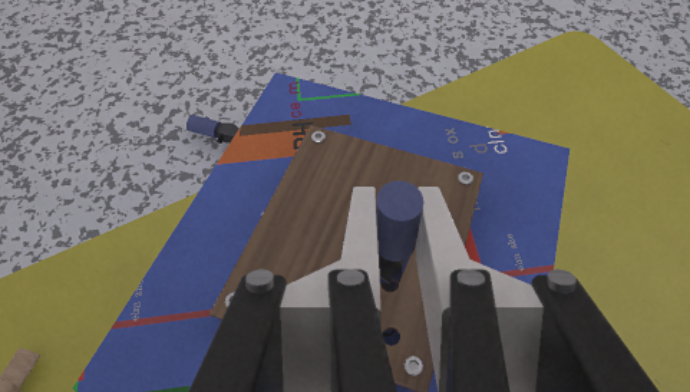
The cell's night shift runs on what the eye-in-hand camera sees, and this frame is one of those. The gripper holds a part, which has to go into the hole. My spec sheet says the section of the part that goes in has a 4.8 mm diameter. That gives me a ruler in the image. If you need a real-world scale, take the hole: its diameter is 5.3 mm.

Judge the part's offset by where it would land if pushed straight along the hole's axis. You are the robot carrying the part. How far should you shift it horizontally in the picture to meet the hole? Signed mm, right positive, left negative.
+2 mm

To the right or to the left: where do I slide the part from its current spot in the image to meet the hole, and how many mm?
To the right, 2 mm

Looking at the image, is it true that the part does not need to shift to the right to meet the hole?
No

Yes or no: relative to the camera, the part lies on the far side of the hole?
Yes

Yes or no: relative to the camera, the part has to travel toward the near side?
Yes
